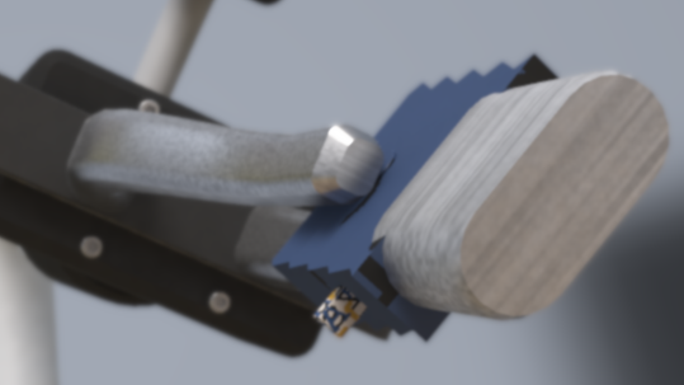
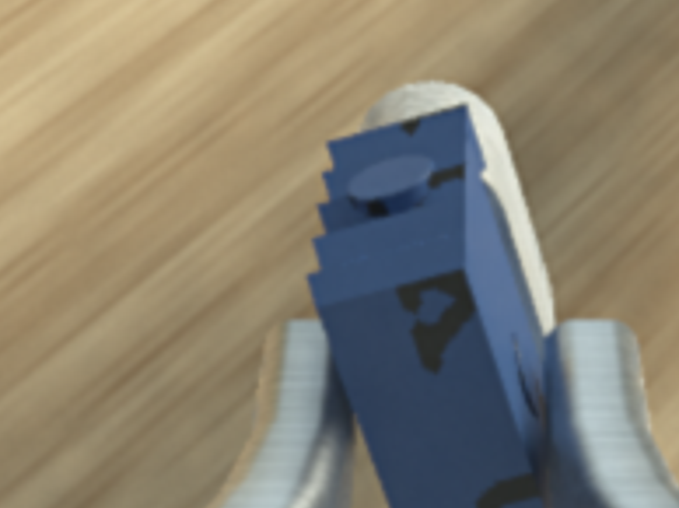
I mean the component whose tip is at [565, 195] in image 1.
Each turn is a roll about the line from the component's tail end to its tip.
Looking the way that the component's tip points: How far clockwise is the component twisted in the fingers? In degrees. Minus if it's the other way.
-17
